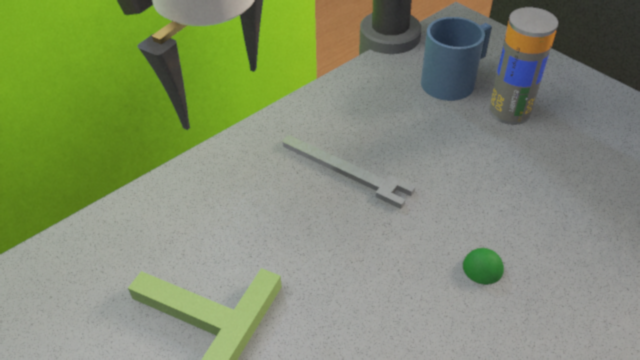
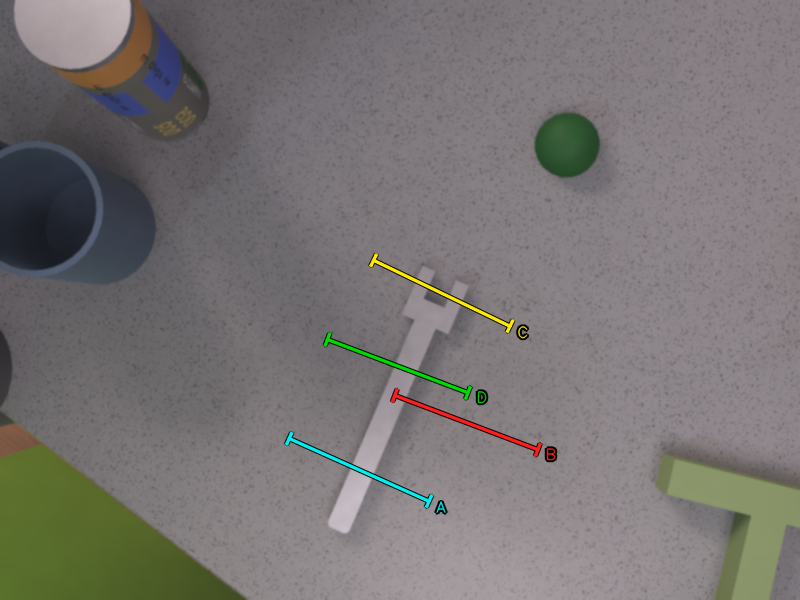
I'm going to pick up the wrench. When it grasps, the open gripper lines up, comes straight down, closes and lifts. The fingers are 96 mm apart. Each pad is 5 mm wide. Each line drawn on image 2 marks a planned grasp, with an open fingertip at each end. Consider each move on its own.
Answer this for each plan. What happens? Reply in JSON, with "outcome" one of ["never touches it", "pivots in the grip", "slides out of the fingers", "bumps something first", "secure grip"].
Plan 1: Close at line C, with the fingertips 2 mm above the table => {"outcome": "secure grip"}
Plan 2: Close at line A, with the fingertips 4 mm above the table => {"outcome": "secure grip"}
